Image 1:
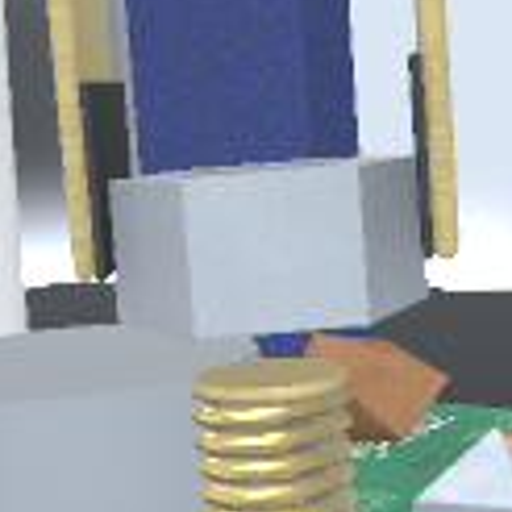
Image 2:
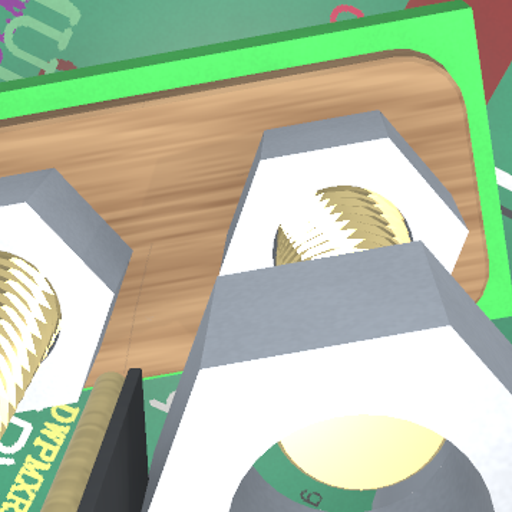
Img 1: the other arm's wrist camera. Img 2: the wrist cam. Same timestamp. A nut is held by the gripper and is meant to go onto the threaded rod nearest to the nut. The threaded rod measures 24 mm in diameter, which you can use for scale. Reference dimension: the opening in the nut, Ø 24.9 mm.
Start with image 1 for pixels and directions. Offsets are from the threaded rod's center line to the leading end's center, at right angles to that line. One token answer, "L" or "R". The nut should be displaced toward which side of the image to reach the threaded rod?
L
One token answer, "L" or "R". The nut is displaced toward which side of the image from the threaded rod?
R
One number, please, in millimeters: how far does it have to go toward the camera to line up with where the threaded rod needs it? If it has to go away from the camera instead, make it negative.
-6 mm
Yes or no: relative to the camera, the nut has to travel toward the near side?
No
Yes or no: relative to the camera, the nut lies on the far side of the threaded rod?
No
